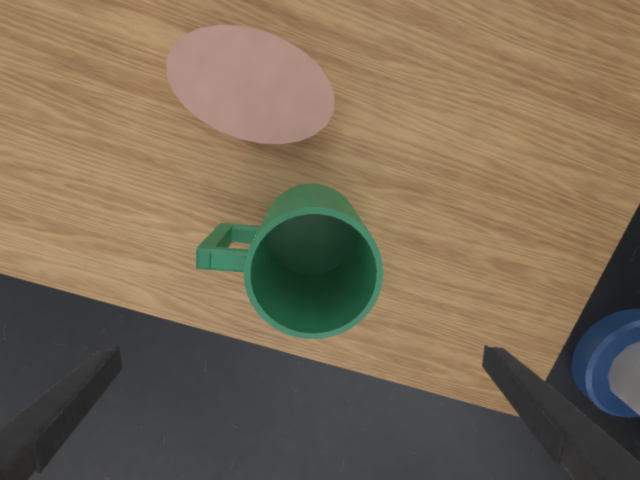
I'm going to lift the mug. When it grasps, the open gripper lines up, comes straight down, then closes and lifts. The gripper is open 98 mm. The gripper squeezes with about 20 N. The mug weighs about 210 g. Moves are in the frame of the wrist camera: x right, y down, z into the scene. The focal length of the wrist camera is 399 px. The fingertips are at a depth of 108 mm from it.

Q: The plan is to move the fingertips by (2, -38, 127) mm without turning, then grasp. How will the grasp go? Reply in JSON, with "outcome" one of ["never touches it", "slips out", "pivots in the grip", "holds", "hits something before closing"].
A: {"outcome": "holds"}

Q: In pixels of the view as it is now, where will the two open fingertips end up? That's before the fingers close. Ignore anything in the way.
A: (232, 228) and (399, 229)

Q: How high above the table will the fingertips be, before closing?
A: 63 mm

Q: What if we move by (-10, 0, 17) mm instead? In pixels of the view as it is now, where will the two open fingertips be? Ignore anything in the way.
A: (115, 341) and (428, 339)

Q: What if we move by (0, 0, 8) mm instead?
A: (135, 349) and (471, 347)

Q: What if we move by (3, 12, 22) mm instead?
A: (163, 376) and (464, 373)

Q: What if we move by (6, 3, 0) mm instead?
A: (144, 369) and (506, 366)

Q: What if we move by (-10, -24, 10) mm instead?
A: (103, 264) and (435, 264)

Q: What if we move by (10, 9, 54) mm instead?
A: (213, 339) and (454, 338)
